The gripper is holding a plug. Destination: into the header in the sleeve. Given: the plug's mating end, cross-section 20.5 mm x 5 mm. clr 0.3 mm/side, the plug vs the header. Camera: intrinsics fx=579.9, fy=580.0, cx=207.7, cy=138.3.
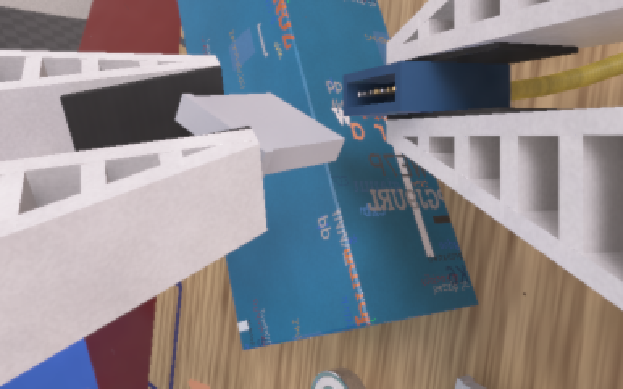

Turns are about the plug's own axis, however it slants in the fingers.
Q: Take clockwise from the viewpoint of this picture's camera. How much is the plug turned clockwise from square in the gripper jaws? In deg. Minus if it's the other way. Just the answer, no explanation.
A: -4
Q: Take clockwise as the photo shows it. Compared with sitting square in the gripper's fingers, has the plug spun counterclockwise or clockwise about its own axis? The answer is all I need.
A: counterclockwise
